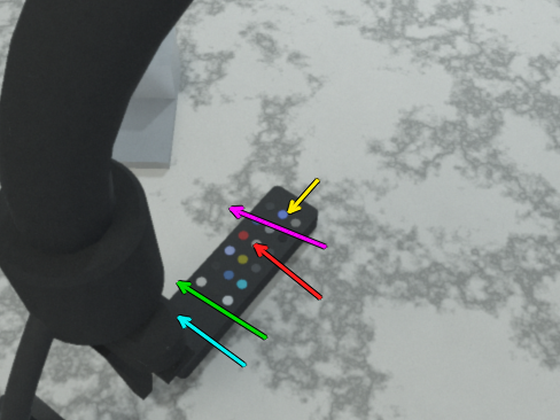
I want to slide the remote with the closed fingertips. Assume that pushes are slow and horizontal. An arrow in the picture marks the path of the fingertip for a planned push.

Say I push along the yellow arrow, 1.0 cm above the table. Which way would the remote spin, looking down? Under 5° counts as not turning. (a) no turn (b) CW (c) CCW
a
